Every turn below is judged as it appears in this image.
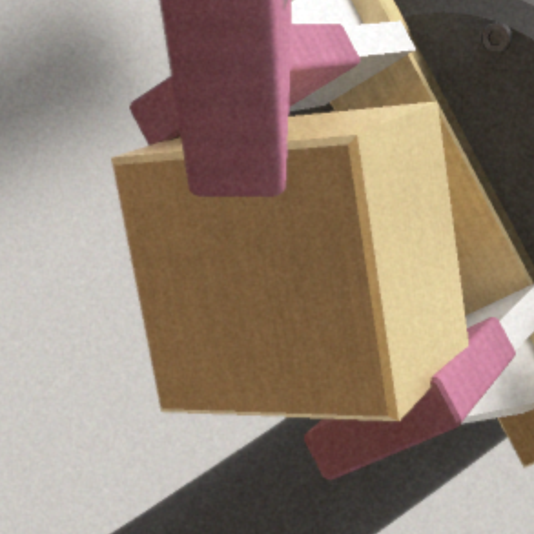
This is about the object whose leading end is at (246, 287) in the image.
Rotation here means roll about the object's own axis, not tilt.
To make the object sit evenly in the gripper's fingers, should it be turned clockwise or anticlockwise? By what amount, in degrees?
Anticlockwise, 23°

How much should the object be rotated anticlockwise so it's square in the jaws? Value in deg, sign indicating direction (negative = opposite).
+23
